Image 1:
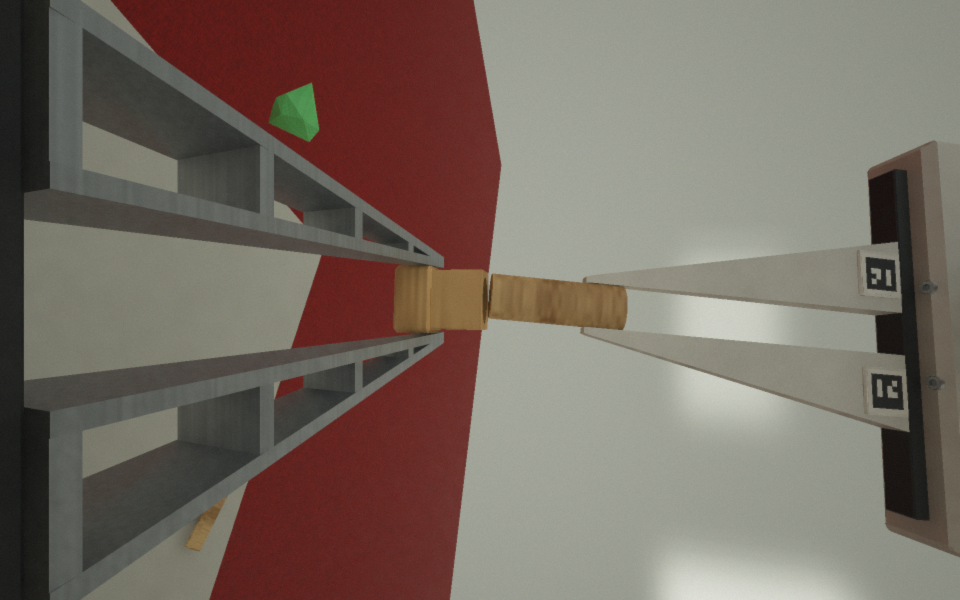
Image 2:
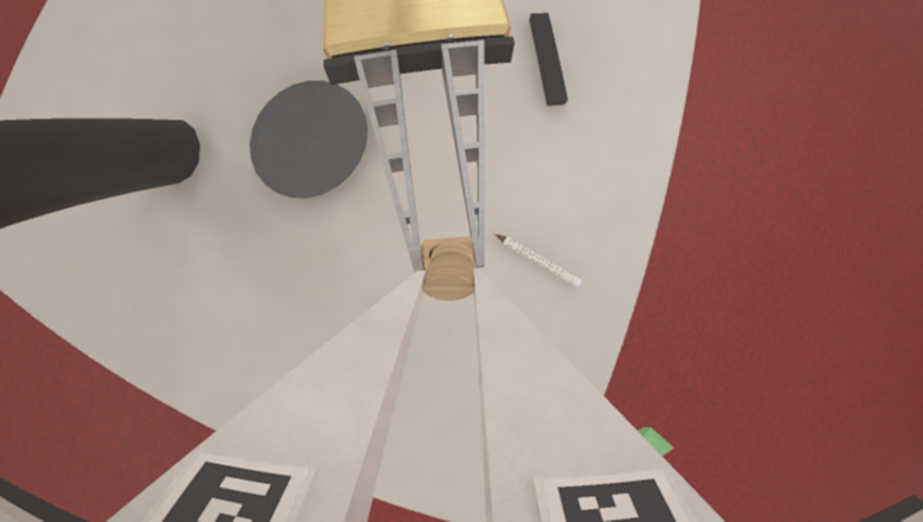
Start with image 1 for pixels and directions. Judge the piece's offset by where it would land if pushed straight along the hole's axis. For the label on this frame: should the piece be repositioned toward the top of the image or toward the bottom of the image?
Bottom
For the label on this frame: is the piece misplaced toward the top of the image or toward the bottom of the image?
Top
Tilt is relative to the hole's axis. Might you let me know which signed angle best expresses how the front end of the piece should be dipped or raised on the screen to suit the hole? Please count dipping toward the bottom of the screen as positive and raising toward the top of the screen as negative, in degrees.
+5°
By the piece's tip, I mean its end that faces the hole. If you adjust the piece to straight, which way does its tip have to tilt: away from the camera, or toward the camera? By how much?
Away from the camera, 17 degrees
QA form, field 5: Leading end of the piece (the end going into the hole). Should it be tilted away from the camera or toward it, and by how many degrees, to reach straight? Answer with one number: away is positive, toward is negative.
17°
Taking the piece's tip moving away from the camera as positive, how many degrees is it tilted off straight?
-17°
